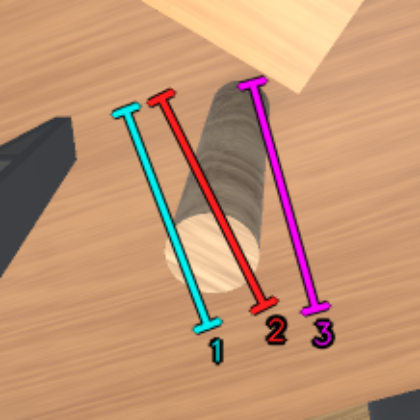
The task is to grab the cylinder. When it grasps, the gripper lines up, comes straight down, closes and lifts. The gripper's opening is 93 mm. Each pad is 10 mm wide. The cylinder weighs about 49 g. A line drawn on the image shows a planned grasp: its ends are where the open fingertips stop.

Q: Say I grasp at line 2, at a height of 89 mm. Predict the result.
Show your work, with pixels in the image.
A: Open fingertips: (161, 97) and (263, 305)
Way in: clear.
The fingers overlap it by 25 mm from their tips.
Width at the pads: 29 mm
Once gripped, the pads press on it head-on.
Weight: about 49 g
Center of mass: (229, 163), 2 mm horizontally from the middle of where it's gripped
The pads can hold that.
Answer: It's held firmly, and lifts cleanly.
